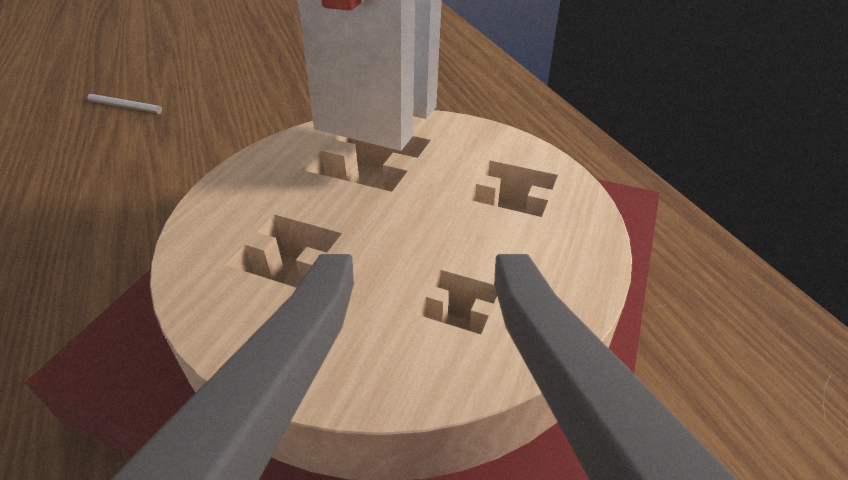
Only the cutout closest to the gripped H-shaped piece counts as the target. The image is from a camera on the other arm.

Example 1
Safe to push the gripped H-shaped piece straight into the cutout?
Not yet. Tilt the gripped H-shaped piece's top 2° left, pivoting on its bottom. Move the gripped H-shaped piece 5.3 mm left. Then push it straight in.
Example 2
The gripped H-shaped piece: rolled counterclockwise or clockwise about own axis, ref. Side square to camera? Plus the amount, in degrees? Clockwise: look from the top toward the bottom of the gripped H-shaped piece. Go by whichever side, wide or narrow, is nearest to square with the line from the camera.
26° clockwise
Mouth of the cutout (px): [368, 154]
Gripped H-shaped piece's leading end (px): [377, 117]
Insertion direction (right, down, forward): [0.01, 0.74, 0.67]
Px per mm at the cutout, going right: 2.2
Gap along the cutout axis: 18.9 mm
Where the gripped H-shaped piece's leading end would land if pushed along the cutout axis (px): [380, 154]
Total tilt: 2°
